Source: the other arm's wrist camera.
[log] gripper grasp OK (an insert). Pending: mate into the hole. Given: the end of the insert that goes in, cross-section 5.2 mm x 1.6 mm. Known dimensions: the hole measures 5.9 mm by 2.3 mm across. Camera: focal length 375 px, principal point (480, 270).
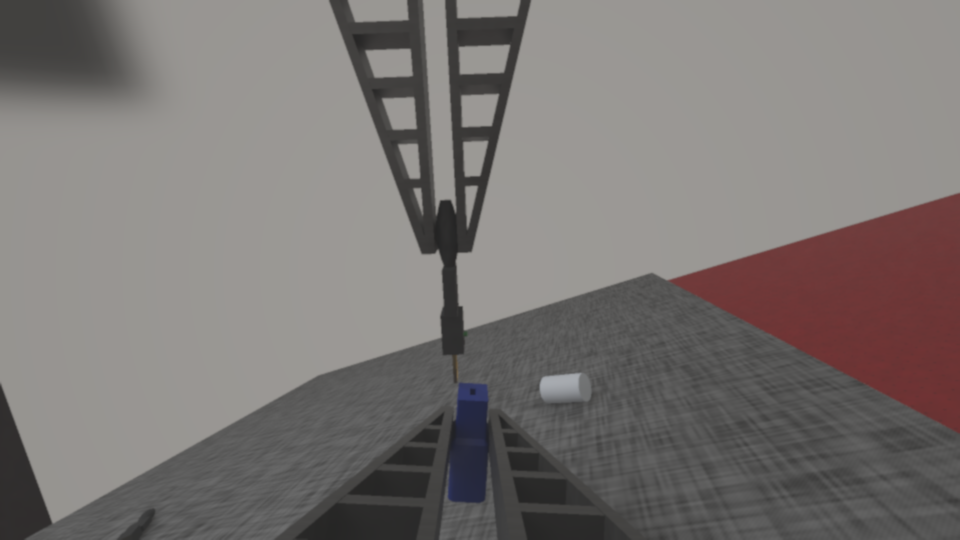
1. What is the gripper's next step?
Tilt the insert's back end 6° to the right and 6° away from the viewer, pivoting on its leading end. Shift the insert 7 mm to the right and 9 mm toward the viewer. Then slide it straight in.
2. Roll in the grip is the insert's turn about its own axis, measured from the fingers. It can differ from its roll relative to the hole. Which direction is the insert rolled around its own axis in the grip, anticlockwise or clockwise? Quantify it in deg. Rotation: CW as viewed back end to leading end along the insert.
Unclear from this view: probably between 12° clockwise and 26° anticlockwise. A closer look or another angle would help.
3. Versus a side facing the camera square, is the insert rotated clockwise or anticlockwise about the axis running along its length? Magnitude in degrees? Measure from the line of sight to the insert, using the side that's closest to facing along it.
Can't tell exactly from this view: probably between 26° clockwise and 12° anticlockwise. A closer look or another angle would help.
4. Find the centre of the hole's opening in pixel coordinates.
(472, 391)
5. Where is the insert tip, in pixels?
(456, 380)
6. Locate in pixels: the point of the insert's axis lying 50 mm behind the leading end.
(449, 263)
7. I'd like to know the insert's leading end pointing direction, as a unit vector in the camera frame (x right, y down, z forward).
[0.04, 0.97, 0.22]
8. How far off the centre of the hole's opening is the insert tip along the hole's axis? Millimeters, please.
0 mm
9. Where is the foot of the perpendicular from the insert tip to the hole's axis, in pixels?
(473, 390)
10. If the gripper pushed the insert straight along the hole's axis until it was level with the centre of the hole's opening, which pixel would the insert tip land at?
(455, 381)
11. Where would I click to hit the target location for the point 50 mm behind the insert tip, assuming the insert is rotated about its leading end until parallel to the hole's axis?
(462, 261)
